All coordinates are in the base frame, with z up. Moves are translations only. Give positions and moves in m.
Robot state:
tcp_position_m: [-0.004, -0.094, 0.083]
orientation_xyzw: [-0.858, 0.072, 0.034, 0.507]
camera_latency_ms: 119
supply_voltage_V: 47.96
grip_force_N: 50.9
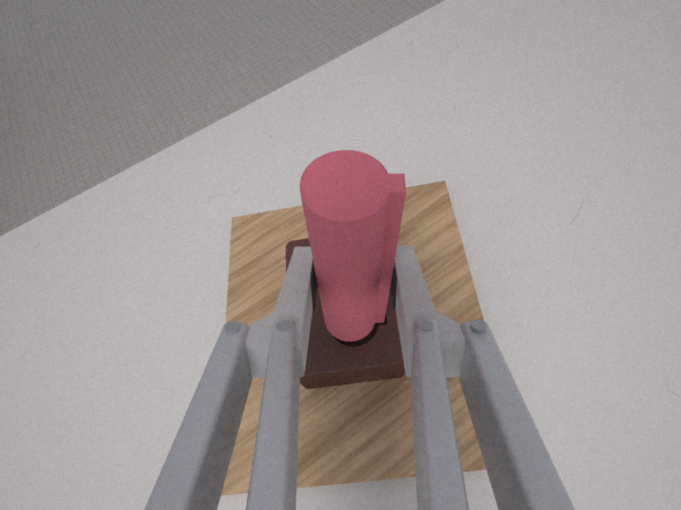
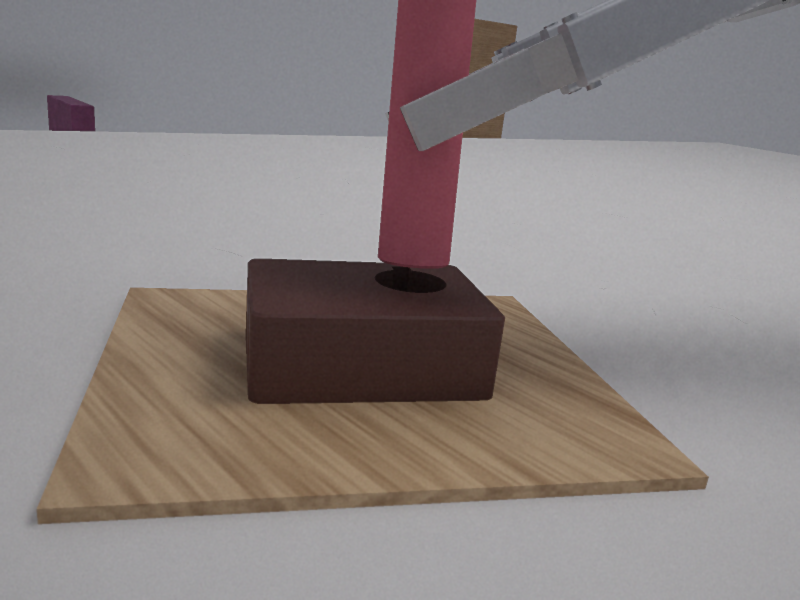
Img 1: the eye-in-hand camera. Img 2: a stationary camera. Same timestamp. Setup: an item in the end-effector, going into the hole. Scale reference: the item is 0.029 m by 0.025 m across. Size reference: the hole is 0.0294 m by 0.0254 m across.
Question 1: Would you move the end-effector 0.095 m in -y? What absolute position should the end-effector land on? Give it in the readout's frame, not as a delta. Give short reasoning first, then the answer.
Now at [-0.004, -0.094, 0.083]
Move by [0.000, -0.095, 0.000]
x: -0.004 + 0.000 = -0.004
y: -0.094 - 0.095 = -0.189
z: 0.083 + 0.000 = 0.083
So: [-0.004, -0.189, 0.083]
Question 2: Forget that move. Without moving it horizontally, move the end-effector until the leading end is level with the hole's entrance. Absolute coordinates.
[-0.004, -0.094, 0.076]
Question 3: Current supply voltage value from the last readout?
47.96 V
